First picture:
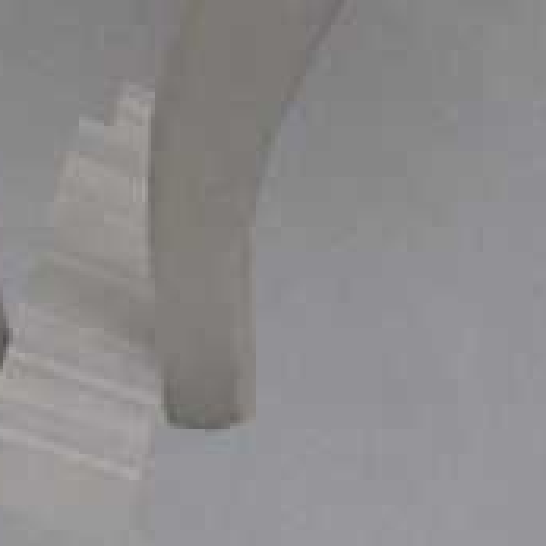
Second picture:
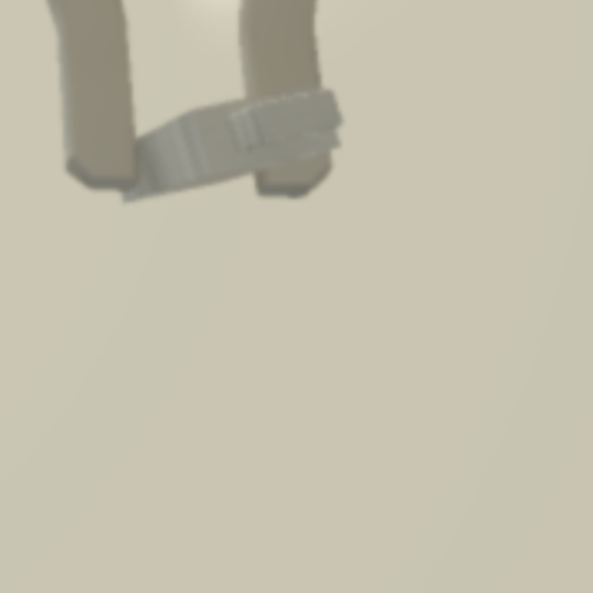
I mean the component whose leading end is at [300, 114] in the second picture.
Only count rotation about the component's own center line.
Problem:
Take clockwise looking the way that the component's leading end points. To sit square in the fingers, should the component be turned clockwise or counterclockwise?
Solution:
Counterclockwise
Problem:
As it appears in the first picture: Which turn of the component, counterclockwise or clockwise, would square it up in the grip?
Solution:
Counterclockwise
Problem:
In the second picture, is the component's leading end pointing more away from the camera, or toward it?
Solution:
Toward
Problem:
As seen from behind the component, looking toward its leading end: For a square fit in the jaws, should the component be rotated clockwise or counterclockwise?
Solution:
Counterclockwise
